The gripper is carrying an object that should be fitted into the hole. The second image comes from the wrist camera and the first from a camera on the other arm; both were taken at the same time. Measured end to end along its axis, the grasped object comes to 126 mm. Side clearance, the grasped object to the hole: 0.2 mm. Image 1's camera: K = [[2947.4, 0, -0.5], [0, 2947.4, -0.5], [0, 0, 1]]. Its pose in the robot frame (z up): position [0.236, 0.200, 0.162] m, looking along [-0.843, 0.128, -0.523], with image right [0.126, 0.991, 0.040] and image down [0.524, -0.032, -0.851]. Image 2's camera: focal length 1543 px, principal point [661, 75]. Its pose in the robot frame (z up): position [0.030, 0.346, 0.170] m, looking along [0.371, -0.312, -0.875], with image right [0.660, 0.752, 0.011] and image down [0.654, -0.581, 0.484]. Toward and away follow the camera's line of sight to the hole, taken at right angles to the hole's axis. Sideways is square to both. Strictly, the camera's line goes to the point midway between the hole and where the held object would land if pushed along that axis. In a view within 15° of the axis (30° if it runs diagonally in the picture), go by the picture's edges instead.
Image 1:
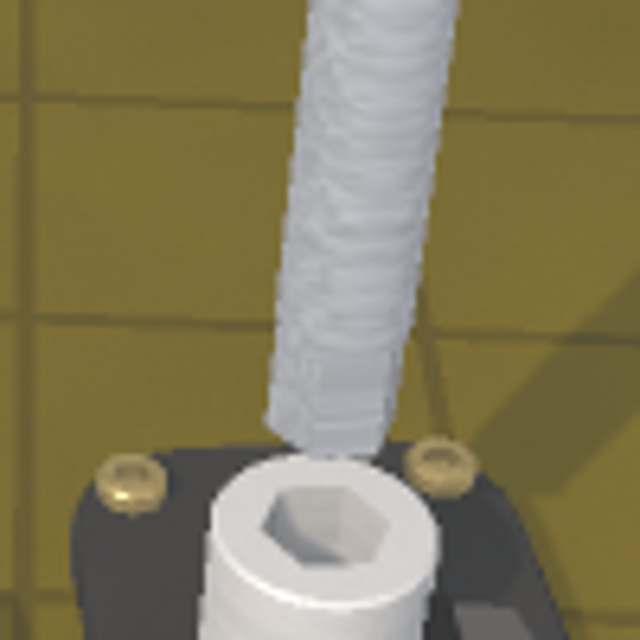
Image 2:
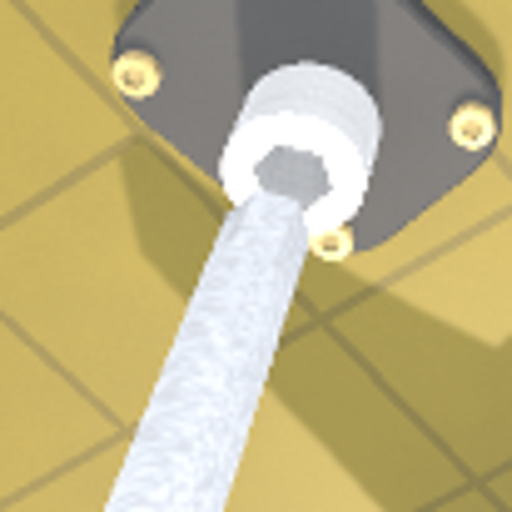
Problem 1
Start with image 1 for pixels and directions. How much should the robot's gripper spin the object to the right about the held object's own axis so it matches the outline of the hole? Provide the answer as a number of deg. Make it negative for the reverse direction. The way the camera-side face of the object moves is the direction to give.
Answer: -2
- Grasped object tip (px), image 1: [329, 426]
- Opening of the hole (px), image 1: [325, 525]
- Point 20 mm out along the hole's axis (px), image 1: [353, 308]
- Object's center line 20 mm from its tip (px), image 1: [358, 199]
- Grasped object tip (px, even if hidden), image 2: [270, 221]
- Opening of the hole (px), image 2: [292, 177]
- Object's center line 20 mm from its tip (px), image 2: [229, 334]
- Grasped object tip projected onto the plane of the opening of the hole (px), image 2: [287, 177]
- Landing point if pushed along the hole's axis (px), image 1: [317, 521]
